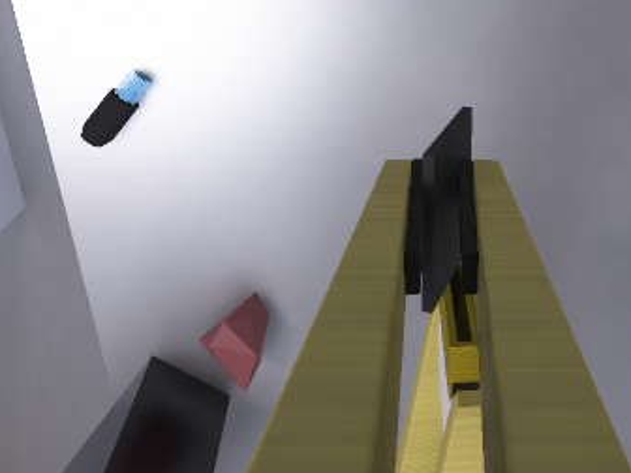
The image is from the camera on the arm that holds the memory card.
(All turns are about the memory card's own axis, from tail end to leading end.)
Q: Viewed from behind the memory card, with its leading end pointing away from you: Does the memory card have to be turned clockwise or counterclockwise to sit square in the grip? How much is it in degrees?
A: Counterclockwise, 17.8°
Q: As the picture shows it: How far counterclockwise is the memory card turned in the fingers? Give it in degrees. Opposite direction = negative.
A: -17.8
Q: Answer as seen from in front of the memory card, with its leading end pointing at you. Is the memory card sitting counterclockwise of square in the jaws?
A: Yes
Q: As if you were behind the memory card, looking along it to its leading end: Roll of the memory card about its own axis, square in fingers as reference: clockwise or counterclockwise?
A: Clockwise
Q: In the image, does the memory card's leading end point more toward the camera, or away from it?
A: Away
